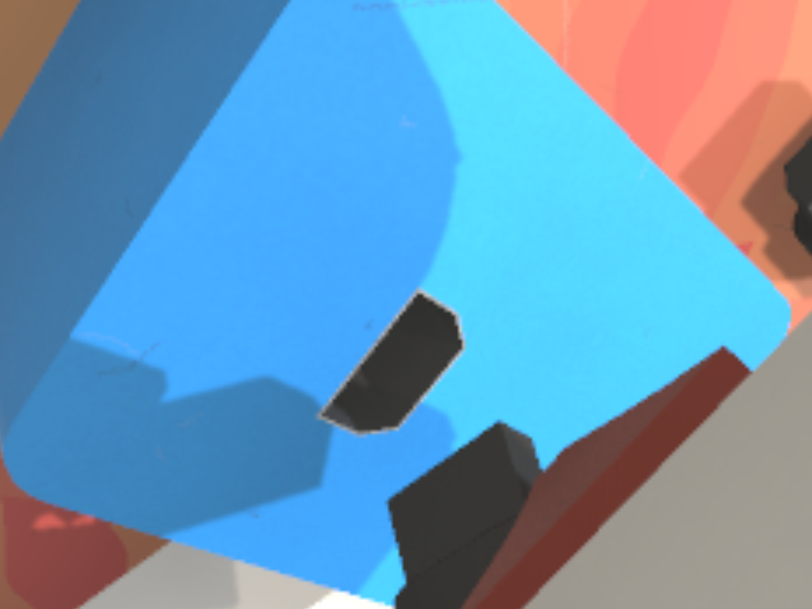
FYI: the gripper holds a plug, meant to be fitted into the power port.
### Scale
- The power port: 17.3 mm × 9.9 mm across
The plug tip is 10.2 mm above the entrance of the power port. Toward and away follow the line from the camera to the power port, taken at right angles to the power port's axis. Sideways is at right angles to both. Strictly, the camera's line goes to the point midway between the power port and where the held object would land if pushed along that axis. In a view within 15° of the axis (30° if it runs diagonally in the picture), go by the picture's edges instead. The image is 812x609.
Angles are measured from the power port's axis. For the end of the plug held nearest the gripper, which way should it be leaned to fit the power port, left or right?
right

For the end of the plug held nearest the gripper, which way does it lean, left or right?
left

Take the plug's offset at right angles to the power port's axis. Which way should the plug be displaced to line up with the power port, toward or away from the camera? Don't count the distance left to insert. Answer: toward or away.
toward

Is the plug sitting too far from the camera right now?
Yes

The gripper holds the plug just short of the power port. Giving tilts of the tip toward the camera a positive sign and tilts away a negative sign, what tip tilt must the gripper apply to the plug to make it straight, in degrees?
-7°

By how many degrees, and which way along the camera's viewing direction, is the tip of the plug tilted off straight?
7° toward the camera

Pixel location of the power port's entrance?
[399, 372]

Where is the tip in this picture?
[468, 473]

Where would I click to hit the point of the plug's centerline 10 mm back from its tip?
[489, 549]

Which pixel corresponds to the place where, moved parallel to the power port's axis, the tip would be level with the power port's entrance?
[430, 418]
